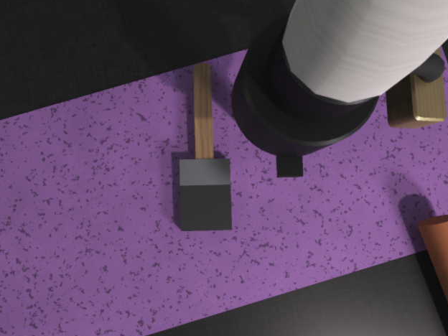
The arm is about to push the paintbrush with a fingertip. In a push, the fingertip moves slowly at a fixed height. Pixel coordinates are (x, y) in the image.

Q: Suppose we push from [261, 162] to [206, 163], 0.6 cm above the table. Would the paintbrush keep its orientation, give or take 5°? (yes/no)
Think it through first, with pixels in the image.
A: In the image, it goes mostly left.
The center of mass is at [204, 163].
The push's line passes through the center of mass.
Pushing left, through the center of mass, slides it with almost no turn.
Answer: yes
